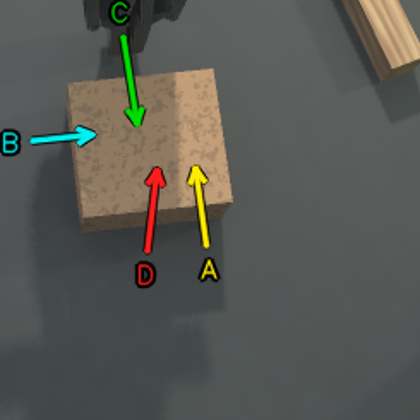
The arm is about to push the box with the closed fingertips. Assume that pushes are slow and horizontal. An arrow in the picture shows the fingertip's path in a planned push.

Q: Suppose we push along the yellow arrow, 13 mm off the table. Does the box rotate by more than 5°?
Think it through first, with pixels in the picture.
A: The push goes from [206, 245] to [195, 168].
In the picture, it goes mostly up.
The center of mass is at [146, 151].
The push's line passes right of the center of mass.
Pushing up, right of the center of mass, turns it counterclockwise.
Answer: Yes.
